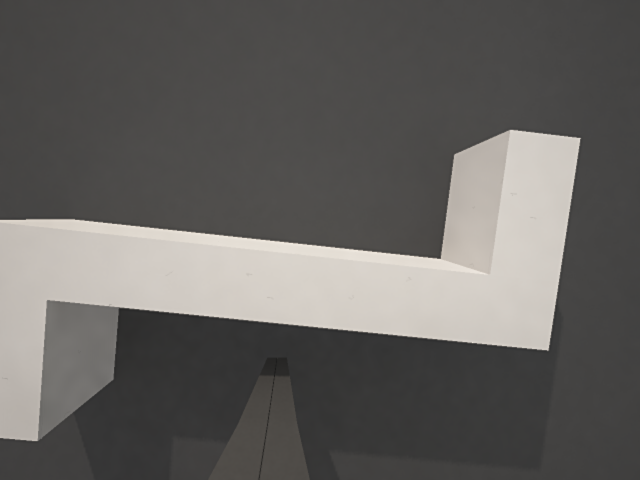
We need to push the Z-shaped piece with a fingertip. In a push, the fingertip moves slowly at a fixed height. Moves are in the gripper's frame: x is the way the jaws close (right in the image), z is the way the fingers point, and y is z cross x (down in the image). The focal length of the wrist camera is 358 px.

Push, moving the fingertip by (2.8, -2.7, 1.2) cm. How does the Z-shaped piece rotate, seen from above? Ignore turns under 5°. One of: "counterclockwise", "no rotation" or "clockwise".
counterclockwise
